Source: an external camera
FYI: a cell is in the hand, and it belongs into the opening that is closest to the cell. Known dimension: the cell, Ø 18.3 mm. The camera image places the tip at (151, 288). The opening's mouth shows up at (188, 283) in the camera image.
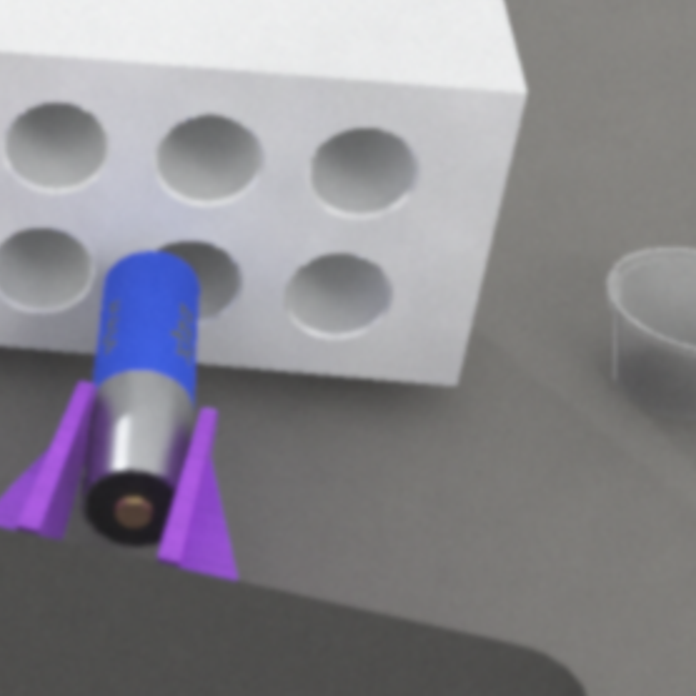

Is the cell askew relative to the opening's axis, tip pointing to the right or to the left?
right
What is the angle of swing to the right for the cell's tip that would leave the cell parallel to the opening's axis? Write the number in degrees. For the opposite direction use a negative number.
-4
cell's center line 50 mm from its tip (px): (138, 454)
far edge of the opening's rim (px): (190, 323)
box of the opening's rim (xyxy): [138, 243, 239, 323]
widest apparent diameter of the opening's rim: 100 px
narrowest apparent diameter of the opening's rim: 80 px
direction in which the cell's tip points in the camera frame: [0.19, -0.57, 0.80]
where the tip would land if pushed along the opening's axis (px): (151, 281)
